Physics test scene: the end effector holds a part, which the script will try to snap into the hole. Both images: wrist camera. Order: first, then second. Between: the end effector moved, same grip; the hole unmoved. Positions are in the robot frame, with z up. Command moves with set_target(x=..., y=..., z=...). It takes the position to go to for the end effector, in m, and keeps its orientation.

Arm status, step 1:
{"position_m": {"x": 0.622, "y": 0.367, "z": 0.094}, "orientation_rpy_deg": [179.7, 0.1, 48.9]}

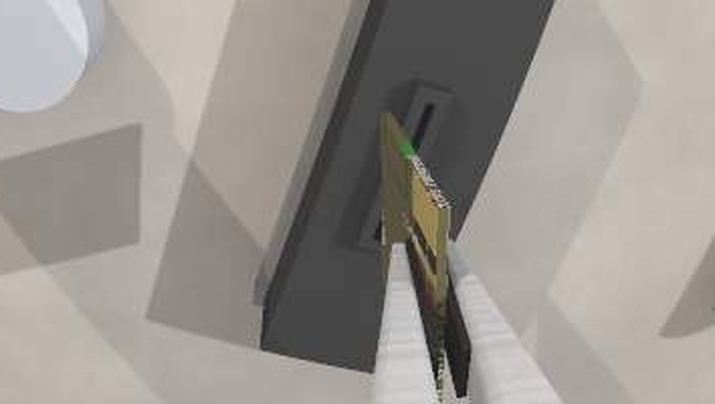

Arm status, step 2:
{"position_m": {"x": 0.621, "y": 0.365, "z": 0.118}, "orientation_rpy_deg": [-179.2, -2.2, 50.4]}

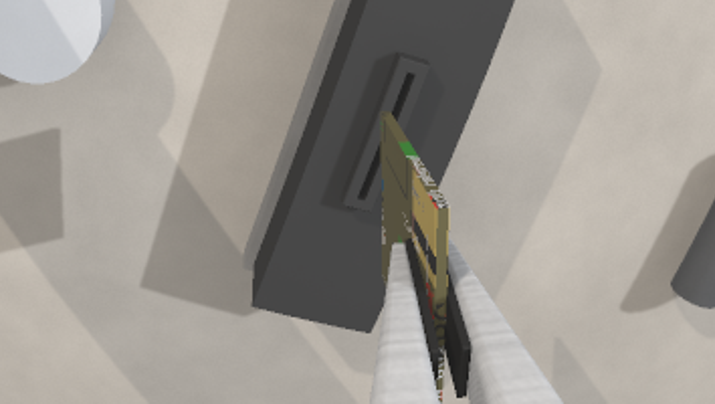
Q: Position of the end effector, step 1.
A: {"x": 0.622, "y": 0.367, "z": 0.094}
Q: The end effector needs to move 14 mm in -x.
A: set_target(x=0.607, y=0.365, z=0.118)
